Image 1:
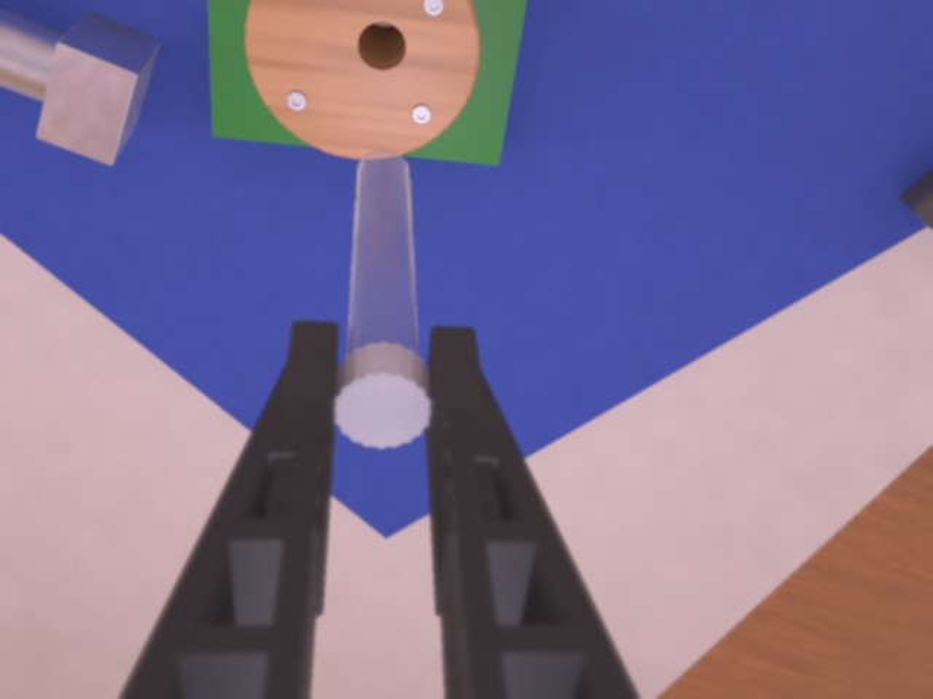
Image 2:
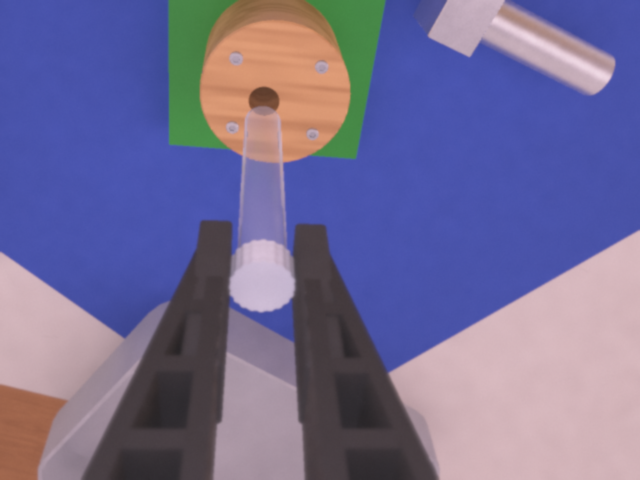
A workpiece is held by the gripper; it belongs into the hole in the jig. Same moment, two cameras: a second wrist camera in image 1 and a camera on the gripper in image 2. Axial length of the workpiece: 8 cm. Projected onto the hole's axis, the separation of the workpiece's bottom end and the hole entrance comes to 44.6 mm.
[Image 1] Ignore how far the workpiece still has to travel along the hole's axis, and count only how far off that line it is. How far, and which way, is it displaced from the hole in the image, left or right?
1.7 mm right
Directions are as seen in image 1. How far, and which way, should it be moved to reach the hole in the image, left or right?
1.7 mm left
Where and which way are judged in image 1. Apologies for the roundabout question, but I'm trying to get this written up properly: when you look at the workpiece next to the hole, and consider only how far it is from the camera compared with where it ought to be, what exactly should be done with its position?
Move it closer to the camera
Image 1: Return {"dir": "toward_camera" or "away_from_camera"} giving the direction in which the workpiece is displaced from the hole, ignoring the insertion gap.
{"dir": "away_from_camera"}
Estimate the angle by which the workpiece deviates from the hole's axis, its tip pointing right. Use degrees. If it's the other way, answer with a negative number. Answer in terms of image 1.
-1
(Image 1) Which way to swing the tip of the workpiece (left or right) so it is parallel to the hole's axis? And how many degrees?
Right, 1°
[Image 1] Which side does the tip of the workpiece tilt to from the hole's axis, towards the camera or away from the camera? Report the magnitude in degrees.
Away, 1°
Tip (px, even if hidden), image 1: (383,172)
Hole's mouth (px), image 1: (381,46)
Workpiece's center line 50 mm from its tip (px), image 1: (383,298)
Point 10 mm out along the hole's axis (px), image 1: (381,60)
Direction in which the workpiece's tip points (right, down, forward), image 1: [-0.07, -0.59, 0.80]
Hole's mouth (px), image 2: (264,101)
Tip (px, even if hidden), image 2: (262,121)
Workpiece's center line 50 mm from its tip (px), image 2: (262,209)
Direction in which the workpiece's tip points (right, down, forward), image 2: [-0.07, -0.59, 0.80]
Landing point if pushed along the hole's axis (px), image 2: (261,70)
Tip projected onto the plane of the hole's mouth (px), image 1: (386,94)
